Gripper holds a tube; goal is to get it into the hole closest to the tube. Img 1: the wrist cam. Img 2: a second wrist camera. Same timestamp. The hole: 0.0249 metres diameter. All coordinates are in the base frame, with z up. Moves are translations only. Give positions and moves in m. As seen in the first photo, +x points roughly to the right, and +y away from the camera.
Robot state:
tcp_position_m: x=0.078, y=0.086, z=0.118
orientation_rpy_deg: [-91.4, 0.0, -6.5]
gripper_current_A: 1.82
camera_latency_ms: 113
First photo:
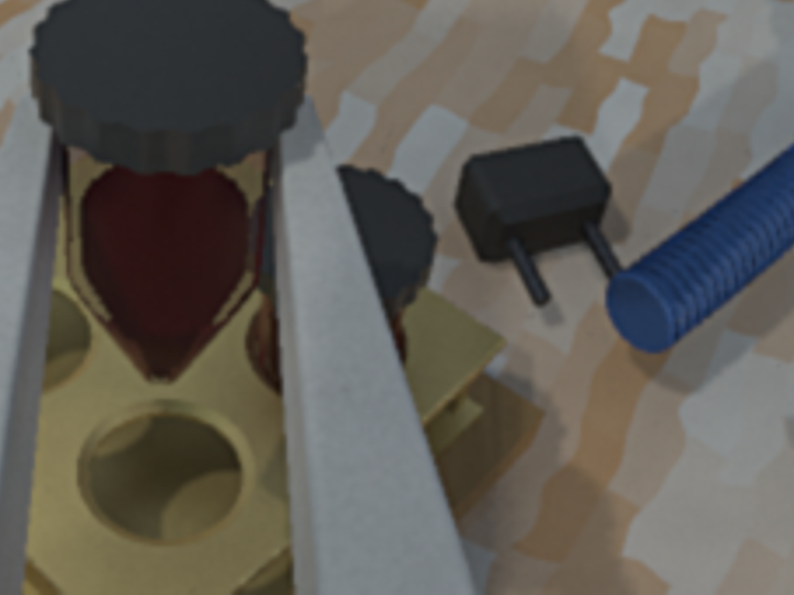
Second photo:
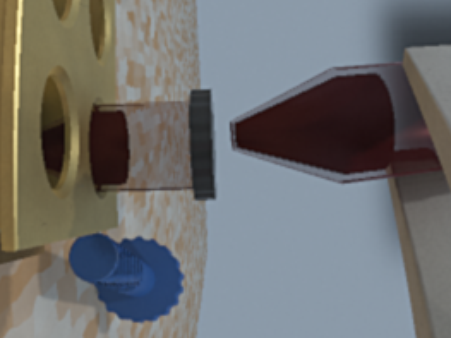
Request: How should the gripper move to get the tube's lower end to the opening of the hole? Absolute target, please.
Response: x=0.078, y=0.089, z=0.082
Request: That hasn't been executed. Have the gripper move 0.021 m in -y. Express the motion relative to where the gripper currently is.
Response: x=0.000, y=-0.021, z=0.000
